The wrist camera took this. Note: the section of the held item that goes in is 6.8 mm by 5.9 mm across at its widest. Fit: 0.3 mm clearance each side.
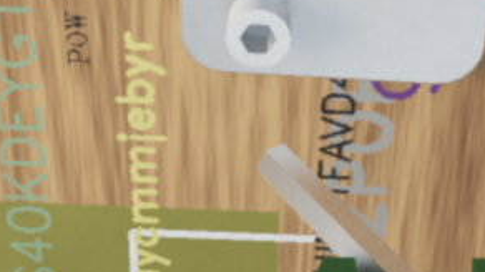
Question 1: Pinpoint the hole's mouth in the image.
x=258, y=39
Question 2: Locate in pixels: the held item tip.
x=273, y=160
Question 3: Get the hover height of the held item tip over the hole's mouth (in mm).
44 mm
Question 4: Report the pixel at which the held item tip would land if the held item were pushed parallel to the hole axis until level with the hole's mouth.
x=279, y=39
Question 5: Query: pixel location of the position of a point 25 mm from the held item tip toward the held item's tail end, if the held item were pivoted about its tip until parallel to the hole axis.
x=269, y=261
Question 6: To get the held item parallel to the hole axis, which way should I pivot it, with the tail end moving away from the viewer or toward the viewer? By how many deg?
Toward, 1.3°
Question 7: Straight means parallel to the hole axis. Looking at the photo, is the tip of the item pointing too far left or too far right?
It's pointing too far left.
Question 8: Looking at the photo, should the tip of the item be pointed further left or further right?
It should be pointed further right.
